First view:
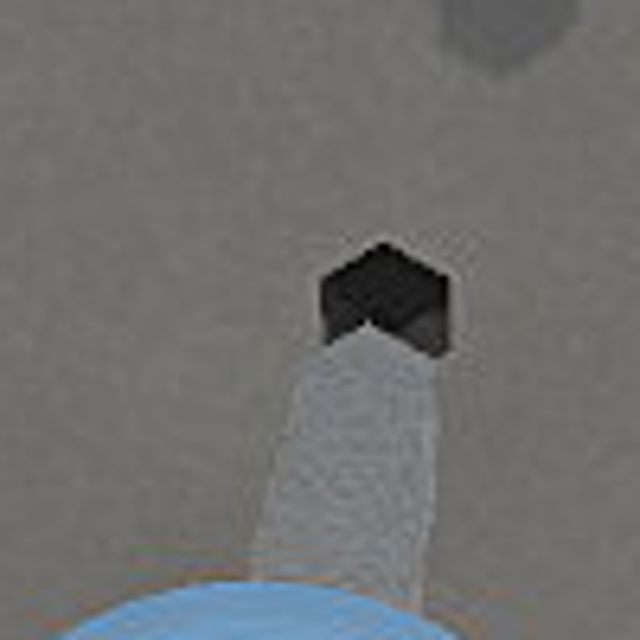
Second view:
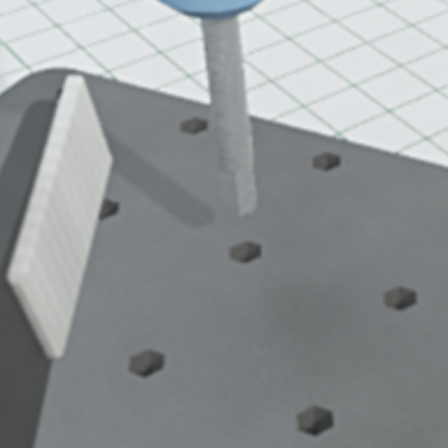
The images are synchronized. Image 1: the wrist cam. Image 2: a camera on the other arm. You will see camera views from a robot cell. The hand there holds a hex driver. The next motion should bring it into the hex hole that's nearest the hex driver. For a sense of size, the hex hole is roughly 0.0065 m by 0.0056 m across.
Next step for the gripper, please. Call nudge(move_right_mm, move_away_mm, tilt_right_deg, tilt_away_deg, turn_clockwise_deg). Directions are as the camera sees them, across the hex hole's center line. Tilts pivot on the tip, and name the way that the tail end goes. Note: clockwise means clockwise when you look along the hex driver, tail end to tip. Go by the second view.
nudge(0.0, 0.0, 0, 0, 0)
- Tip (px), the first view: (370, 394)
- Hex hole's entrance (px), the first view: (386, 314)
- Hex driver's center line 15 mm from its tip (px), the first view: (344, 531)
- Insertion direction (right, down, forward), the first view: [0.00, -0.49, 0.87]
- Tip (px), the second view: (240, 206)
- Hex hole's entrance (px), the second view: (245, 252)
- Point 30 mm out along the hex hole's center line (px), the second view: (230, 112)
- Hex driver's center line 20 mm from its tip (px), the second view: (230, 111)
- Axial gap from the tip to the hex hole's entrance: 10.2 mm
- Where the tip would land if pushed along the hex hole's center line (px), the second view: (245, 252)
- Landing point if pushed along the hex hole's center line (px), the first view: (386, 314)
